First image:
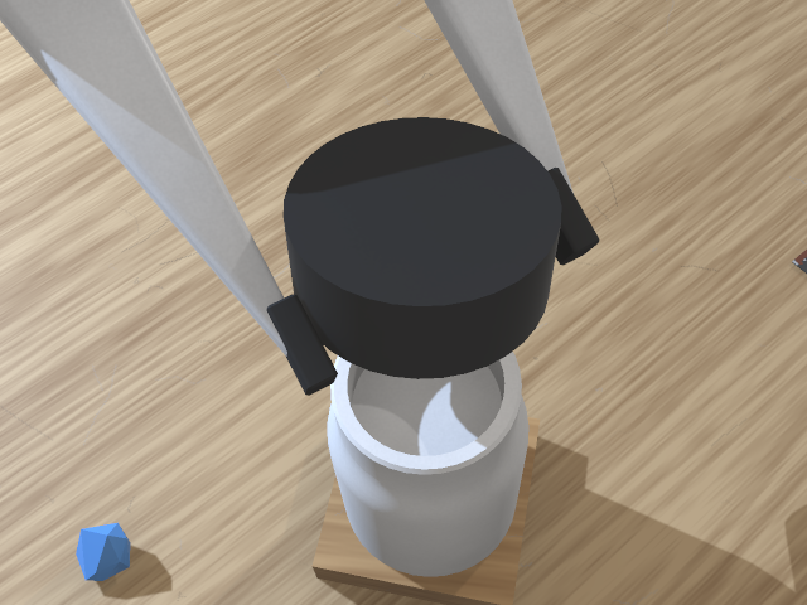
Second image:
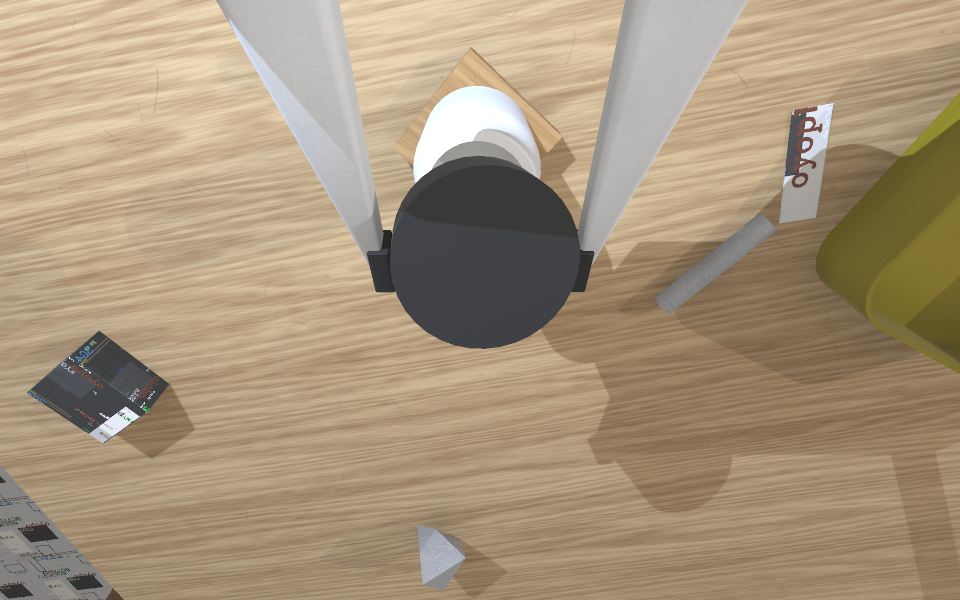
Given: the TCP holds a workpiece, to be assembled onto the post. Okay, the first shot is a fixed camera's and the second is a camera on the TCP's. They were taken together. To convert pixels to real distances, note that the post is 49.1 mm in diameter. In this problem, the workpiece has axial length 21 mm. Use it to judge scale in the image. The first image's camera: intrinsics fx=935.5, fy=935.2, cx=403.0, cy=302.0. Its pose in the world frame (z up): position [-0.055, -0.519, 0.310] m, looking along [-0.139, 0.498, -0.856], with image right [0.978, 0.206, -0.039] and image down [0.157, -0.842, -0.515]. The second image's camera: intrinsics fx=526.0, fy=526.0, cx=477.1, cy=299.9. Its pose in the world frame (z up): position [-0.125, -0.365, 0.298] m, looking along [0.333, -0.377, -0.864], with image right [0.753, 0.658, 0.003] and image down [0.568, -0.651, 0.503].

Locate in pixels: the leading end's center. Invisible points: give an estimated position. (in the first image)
(421, 277)
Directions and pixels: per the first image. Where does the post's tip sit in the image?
(425, 382)
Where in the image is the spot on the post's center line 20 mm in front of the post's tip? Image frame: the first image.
(424, 344)
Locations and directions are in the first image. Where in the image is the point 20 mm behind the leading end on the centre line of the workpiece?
(422, 207)
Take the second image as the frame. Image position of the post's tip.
(477, 192)
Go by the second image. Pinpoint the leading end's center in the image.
(477, 242)
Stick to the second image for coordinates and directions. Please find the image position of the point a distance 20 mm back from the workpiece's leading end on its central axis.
(486, 261)
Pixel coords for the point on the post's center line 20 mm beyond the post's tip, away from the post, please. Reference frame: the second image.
(477, 209)
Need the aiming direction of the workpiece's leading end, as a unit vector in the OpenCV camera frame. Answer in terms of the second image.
[-0.12, -0.37, 0.92]
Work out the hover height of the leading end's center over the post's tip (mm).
49 mm
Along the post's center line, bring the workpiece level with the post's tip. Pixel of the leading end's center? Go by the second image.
(477, 192)
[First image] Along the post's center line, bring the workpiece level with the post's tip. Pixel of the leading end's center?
(425, 381)
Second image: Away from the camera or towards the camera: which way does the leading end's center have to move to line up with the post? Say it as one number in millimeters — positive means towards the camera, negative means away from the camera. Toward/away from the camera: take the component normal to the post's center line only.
0
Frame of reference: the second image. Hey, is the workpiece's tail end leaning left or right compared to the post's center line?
Right
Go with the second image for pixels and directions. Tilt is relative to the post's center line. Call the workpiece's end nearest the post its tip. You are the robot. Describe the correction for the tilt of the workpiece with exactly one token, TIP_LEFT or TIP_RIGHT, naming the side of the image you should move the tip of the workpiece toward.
TIP_RIGHT
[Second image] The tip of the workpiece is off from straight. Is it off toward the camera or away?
away
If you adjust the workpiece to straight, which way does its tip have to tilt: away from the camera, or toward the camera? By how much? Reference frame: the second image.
Toward the camera, 8 degrees
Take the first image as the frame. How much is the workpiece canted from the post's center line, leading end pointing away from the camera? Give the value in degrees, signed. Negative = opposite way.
-11
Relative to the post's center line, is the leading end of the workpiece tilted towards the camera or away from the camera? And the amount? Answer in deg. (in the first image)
Towards, 11°
